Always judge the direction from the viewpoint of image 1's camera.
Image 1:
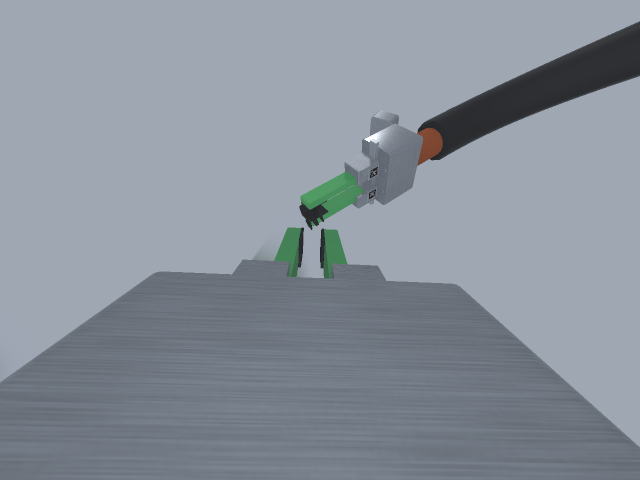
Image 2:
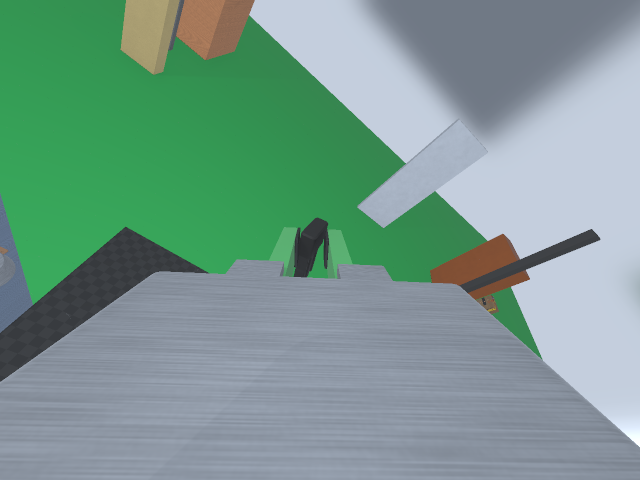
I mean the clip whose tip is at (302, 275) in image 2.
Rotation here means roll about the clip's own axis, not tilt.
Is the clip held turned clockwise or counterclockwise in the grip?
Counterclockwise
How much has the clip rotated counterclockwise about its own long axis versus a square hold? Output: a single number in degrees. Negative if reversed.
+23.4
